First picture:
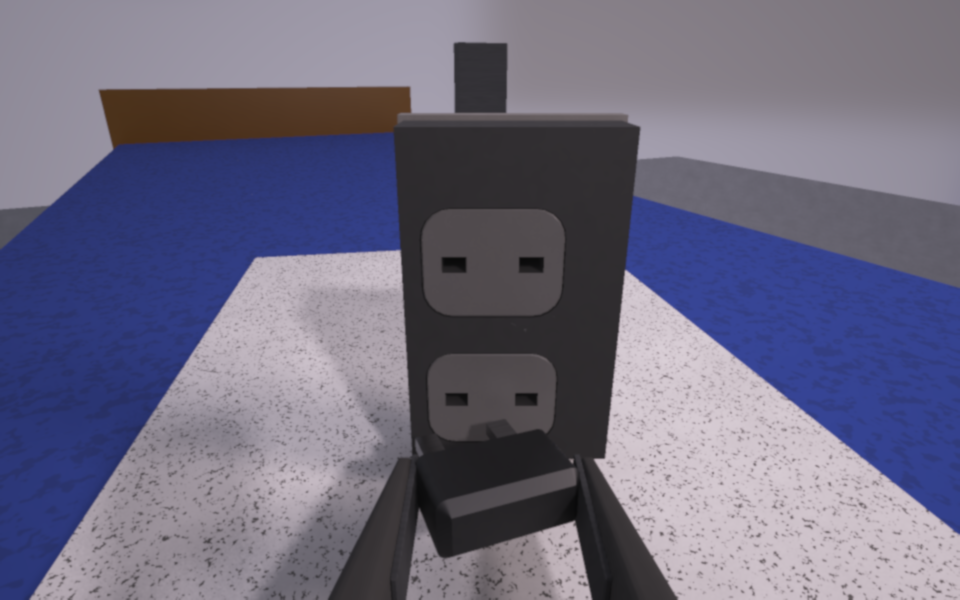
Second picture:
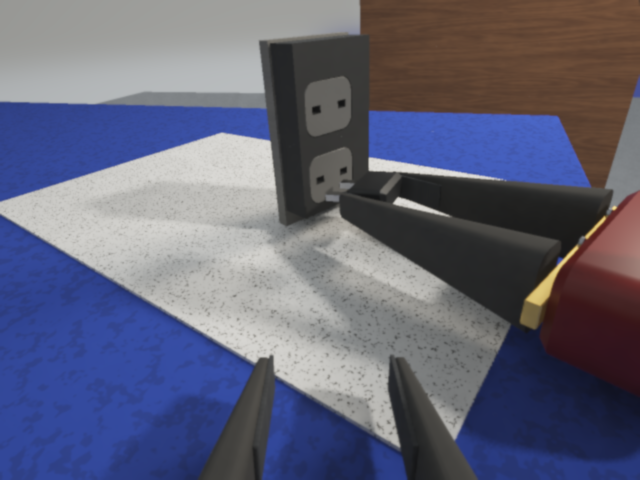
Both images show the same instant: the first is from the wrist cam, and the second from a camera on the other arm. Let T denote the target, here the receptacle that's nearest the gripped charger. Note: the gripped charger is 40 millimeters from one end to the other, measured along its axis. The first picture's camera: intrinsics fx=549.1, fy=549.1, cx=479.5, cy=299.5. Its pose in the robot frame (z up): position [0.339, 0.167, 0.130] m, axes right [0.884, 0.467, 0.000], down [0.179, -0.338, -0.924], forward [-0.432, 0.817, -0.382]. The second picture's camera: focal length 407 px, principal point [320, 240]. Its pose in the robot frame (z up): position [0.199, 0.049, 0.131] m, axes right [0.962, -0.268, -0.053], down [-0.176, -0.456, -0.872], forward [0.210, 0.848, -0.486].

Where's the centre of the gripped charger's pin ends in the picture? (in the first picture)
[461, 432]
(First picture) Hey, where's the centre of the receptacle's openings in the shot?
[491, 399]
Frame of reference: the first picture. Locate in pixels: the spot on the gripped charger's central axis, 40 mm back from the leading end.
[515, 519]
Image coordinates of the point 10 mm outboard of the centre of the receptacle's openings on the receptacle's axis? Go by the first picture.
[492, 418]
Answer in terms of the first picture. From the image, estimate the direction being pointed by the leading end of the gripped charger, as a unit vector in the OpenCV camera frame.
[-0.35, -0.30, 0.89]
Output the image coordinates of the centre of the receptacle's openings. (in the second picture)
[332, 175]
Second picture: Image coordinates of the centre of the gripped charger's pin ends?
[334, 189]
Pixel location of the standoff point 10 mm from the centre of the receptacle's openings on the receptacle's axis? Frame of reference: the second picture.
[342, 178]
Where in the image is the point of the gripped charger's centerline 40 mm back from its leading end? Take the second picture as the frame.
[394, 193]
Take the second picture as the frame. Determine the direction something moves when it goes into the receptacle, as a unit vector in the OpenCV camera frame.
[-0.69, -0.32, 0.65]
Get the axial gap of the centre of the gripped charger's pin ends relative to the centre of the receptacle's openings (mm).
11 mm
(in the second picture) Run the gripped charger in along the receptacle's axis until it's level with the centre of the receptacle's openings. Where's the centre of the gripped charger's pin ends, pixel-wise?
[322, 185]
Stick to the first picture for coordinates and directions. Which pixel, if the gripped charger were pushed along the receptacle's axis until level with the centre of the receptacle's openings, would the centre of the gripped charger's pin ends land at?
[462, 411]
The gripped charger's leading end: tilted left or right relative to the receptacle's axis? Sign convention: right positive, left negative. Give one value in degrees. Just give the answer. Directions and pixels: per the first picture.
-21
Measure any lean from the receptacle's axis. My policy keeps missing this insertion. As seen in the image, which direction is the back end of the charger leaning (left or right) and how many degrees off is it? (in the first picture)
Right, 21 degrees
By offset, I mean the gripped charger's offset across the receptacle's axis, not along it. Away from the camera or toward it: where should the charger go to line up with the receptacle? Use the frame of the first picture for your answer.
Toward it
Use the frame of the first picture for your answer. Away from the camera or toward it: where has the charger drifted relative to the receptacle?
Away from it
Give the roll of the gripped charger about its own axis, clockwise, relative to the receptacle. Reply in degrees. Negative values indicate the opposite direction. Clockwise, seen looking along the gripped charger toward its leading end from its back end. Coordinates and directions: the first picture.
0
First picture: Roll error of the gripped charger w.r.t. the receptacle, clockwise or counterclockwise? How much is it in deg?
0°
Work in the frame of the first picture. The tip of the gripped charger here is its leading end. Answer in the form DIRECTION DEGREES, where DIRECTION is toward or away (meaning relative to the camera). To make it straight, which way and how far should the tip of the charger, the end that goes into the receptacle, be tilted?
toward 4
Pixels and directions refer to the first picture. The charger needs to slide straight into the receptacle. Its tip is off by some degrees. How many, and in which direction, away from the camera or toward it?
4 degrees, away from the camera.
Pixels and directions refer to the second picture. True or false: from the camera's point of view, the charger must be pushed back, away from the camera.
True
